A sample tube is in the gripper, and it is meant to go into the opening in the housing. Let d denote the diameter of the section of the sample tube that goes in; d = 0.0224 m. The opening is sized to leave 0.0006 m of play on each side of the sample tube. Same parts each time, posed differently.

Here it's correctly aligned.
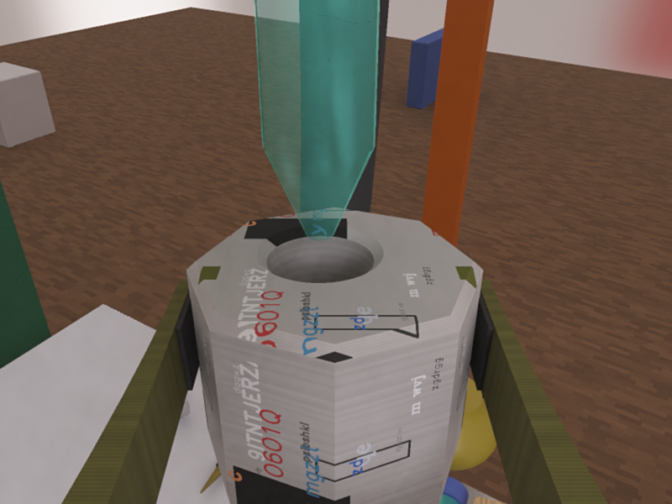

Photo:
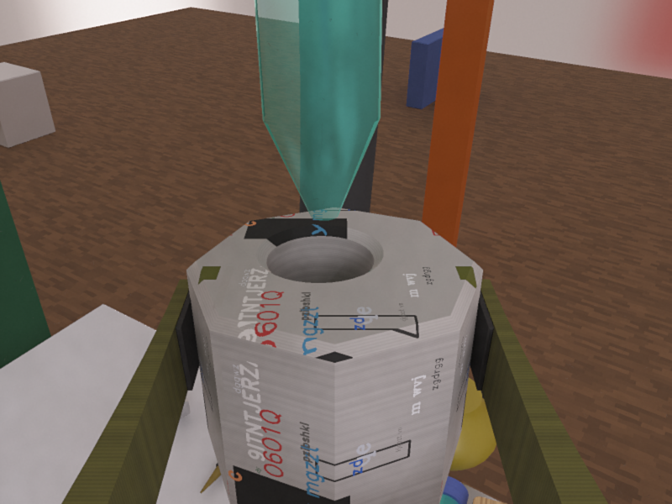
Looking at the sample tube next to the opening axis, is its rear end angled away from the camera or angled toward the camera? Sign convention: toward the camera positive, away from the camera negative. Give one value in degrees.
-2.3
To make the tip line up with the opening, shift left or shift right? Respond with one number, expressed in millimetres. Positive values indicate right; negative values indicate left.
-1.0
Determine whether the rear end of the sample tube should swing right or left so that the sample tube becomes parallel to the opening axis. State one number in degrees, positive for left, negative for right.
-1.0
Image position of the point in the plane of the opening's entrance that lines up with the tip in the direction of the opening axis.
(324, 258)

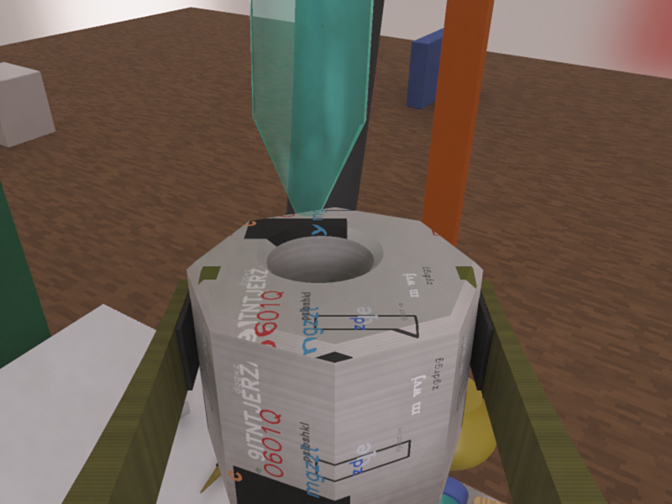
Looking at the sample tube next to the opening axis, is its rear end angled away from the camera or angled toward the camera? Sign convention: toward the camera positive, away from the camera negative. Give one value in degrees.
-1.0
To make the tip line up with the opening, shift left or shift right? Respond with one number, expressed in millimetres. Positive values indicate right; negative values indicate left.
2.5
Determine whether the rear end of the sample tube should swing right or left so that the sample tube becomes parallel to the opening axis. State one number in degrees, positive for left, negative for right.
2.2
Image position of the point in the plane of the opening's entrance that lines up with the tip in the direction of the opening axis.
(308, 248)

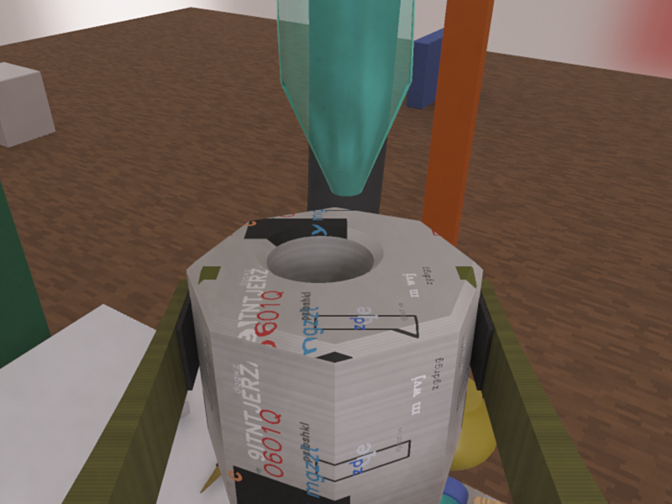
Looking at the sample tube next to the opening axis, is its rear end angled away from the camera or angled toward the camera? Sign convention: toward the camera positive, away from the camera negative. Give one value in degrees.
0.0
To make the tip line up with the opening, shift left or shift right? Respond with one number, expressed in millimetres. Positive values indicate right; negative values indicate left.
-5.4
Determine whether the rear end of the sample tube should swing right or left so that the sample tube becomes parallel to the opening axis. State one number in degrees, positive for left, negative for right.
-0.9
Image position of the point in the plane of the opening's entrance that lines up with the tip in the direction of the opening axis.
(345, 276)

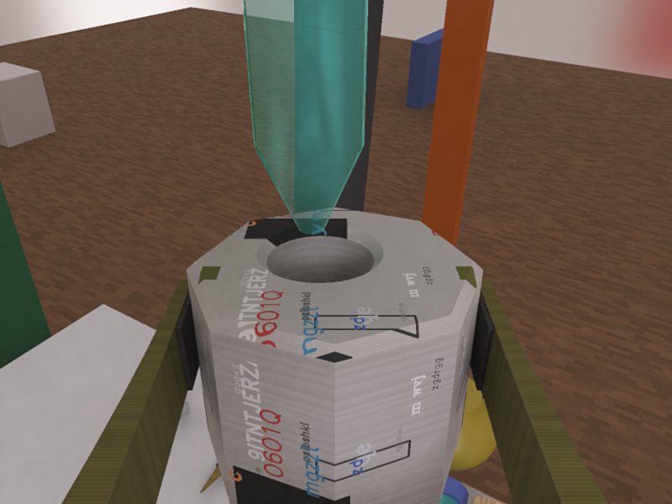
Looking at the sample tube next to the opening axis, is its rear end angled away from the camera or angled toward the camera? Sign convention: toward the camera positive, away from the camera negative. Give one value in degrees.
5.4
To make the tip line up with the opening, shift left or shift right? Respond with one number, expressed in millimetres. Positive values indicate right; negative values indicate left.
1.8
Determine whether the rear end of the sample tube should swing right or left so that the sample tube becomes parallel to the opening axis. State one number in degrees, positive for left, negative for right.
-0.3
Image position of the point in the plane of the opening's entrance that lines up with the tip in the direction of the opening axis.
(311, 241)

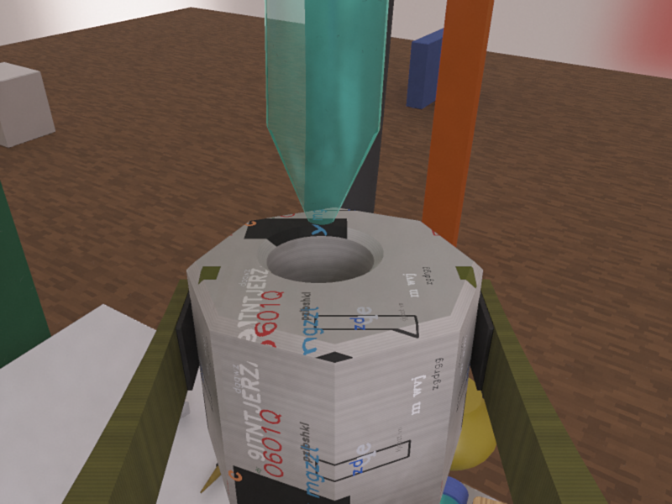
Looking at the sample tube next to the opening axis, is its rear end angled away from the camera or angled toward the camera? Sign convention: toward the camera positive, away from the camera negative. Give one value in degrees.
-1.1
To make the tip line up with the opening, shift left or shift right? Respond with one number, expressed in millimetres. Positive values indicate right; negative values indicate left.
-0.2
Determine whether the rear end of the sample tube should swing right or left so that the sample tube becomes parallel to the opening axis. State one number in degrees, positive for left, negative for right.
2.0
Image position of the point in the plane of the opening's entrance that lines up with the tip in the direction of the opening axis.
(321, 250)

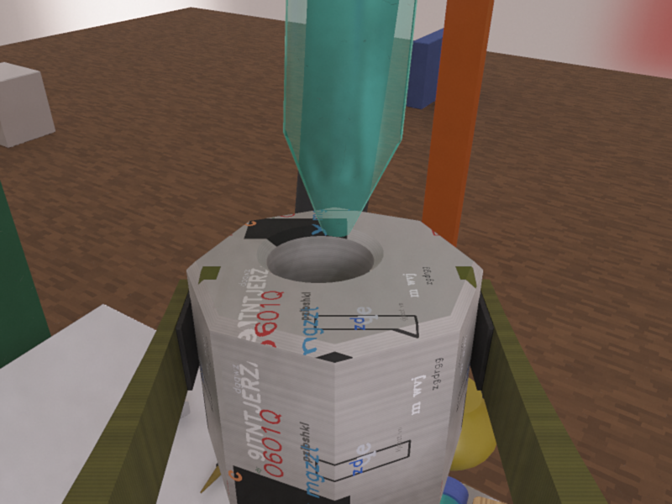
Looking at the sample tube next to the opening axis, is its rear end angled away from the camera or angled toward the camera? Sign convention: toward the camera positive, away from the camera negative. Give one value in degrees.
-1.2
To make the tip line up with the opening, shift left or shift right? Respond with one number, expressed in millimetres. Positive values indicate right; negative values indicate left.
-3.4
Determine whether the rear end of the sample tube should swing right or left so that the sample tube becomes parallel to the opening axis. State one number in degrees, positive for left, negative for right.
3.4
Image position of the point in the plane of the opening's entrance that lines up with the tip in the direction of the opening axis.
(336, 263)

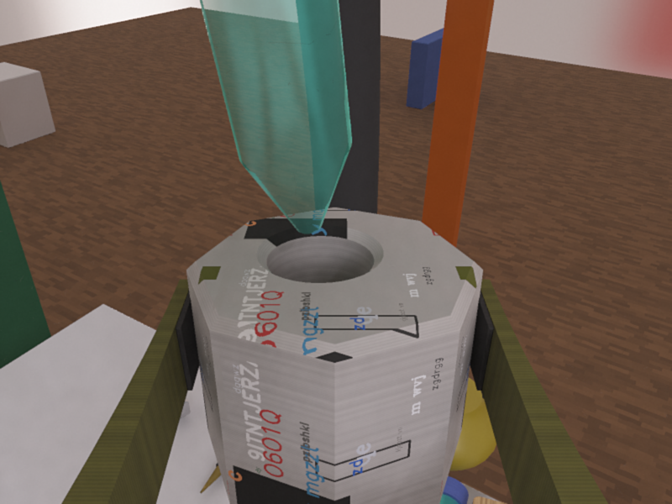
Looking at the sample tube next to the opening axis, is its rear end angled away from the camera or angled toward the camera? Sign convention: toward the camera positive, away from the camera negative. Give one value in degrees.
13.8
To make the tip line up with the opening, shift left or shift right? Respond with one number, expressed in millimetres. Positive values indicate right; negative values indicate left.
2.4
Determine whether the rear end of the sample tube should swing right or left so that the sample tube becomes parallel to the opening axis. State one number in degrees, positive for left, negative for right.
-6.6
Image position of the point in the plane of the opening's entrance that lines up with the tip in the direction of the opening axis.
(309, 245)
